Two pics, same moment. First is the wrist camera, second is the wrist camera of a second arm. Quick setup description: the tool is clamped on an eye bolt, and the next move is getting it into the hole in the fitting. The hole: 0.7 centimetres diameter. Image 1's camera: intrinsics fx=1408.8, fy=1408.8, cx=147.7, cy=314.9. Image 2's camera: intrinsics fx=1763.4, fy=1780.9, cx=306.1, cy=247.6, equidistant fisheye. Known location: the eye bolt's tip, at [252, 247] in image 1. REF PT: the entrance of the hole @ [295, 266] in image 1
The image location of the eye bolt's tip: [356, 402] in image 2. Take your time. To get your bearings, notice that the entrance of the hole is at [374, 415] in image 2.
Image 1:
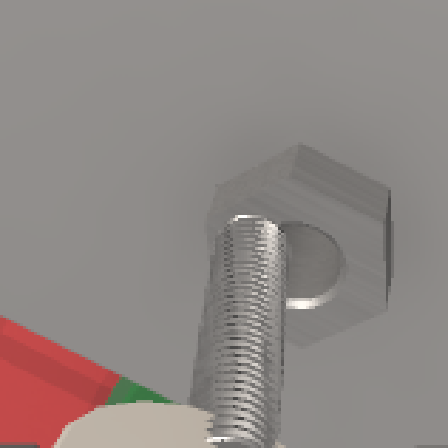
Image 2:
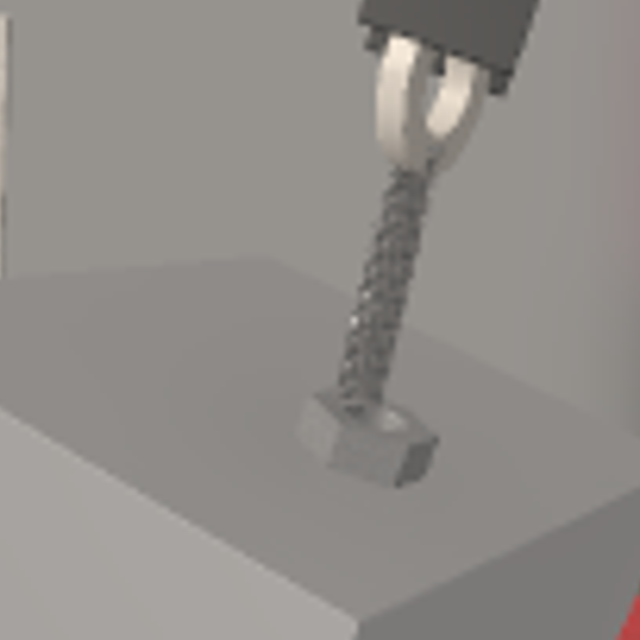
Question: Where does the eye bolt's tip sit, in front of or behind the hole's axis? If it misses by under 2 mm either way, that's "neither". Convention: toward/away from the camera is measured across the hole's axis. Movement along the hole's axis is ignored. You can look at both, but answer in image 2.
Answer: in front

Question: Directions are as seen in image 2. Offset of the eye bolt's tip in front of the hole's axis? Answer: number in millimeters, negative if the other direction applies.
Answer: 3.3

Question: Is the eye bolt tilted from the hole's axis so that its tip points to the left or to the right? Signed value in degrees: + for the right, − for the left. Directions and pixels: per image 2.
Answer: 6

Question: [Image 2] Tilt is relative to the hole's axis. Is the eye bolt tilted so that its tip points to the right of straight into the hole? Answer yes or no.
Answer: yes

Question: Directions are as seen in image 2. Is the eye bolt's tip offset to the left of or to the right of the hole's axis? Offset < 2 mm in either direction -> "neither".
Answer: left

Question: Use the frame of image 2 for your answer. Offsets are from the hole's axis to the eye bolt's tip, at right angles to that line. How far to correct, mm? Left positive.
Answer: -2.5 mm

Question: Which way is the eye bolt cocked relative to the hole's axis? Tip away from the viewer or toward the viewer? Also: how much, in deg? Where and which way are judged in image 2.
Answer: toward, 7 degrees

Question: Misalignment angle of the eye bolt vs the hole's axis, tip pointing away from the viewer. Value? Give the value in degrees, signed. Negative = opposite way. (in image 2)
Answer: -7
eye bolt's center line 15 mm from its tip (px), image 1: [241, 345]
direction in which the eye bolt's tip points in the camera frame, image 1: [0.11, -0.49, 0.86]
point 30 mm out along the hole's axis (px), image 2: [460, 173]
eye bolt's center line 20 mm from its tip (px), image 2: [398, 231]
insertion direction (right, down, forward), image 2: [-0.31, 0.92, 0.23]
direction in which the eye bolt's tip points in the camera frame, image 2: [-0.23, 0.97, 0.10]
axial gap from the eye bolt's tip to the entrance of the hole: 1.8 mm
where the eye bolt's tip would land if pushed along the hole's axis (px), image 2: [351, 416]
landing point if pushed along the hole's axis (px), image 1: [256, 234]
